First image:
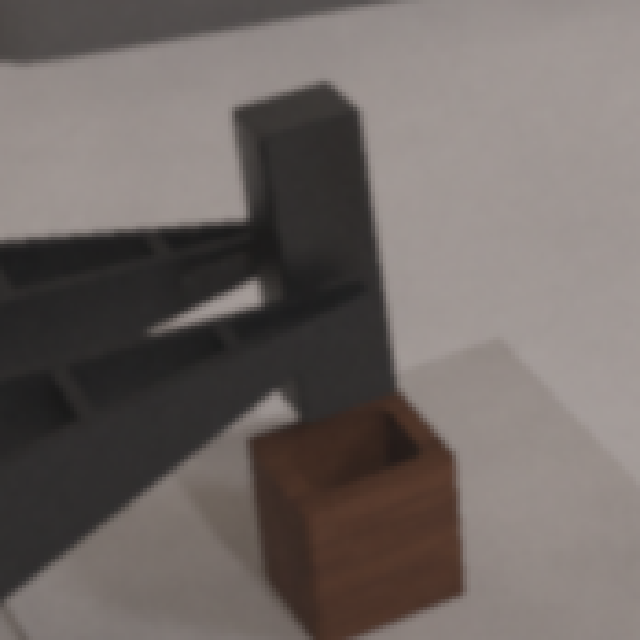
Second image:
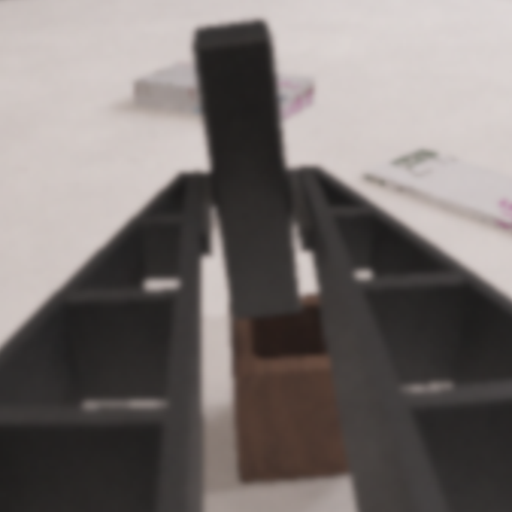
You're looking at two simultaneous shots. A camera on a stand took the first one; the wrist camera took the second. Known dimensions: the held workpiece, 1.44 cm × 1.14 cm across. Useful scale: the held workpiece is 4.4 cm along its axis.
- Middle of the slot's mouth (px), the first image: (351, 448)
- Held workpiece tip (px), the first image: (337, 392)
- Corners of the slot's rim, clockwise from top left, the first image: (276, 442), (383, 404), (427, 454), (317, 495)
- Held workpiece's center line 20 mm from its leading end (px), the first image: (318, 267)
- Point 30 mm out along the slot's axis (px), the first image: (333, 269)
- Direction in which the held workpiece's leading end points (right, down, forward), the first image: [0.04, 0.87, 0.49]
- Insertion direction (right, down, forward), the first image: [-0.01, 0.83, 0.55]
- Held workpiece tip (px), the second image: (264, 294)
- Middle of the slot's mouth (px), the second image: (289, 329)
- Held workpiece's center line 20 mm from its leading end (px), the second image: (250, 183)
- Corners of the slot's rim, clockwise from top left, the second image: (246, 306), (322, 302), (336, 355), (253, 360)
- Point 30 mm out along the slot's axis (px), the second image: (289, 163)
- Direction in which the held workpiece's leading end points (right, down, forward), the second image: [0.12, 0.89, 0.44]
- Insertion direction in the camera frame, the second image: [0.03, 0.90, 0.43]
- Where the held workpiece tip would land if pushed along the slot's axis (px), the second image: (264, 329)
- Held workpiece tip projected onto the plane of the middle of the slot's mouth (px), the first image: (341, 432)
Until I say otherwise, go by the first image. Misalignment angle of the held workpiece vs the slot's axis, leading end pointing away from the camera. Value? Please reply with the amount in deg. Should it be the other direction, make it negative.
-5
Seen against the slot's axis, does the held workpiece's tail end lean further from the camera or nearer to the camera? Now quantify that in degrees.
5° further
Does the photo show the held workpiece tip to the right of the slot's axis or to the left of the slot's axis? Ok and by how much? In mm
1 mm left
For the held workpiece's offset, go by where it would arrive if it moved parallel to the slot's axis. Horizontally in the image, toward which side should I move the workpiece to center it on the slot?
The right.
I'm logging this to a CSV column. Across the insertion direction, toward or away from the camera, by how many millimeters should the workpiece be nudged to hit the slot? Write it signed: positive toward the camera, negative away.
4
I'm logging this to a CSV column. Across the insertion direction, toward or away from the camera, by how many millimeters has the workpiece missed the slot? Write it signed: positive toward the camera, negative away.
-4
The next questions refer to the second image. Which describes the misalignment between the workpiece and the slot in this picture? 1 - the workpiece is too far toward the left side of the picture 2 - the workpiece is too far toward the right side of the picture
1
